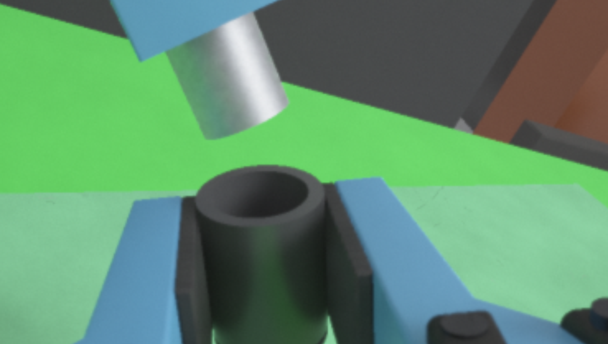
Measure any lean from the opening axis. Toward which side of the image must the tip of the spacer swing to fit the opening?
Left
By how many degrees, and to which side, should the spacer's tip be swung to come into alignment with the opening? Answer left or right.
18 degrees, left
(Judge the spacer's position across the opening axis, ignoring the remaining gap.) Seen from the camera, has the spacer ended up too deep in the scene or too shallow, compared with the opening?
Too deep
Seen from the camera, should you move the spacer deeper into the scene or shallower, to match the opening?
Shallower
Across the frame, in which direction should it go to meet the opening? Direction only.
right
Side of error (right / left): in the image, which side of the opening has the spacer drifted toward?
Left
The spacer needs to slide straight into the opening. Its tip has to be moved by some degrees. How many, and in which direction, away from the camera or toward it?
11 degrees, away from the camera.
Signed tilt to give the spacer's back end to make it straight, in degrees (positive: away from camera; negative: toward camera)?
-11°
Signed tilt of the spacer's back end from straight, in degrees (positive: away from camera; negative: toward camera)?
+11°
